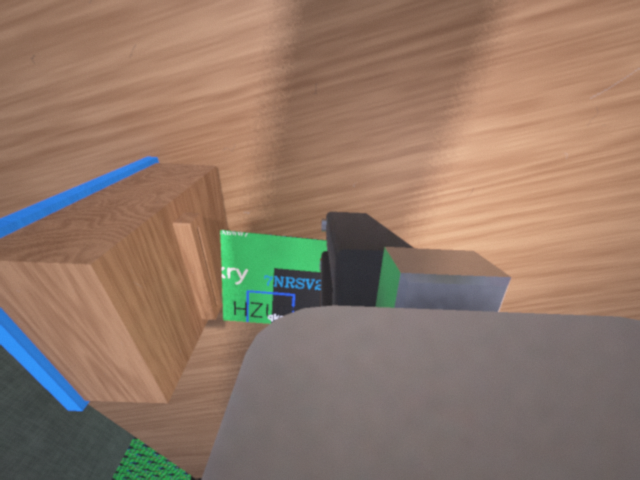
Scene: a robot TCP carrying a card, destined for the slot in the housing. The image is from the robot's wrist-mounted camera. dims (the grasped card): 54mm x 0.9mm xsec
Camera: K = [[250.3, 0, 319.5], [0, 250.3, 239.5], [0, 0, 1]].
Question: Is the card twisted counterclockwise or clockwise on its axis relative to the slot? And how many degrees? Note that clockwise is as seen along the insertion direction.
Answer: Clockwise, 10.8 degrees
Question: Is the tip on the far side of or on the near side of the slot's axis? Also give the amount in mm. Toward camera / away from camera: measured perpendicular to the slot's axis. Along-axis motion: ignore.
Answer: Near side, 4 mm
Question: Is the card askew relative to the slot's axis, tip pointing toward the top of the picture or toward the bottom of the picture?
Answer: Up
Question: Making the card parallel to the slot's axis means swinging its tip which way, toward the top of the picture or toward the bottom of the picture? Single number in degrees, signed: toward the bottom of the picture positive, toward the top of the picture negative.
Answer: 2.7
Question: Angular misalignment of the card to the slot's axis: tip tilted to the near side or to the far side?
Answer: Near side
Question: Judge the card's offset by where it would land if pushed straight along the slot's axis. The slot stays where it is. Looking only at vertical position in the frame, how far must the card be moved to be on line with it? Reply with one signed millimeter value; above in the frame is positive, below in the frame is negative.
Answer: +3 mm
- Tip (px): [222, 278]
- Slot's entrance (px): [208, 271]
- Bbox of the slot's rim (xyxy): [197, 228, 217, 306]
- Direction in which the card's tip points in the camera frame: [-0.99, -0.10, -0.06]
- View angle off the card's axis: 73.3 degrees
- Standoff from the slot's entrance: 9 mm
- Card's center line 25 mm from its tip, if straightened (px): [269, 280]
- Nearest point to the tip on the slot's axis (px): [225, 271]
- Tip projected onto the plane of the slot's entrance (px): [204, 277]
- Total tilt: 4.1 degrees
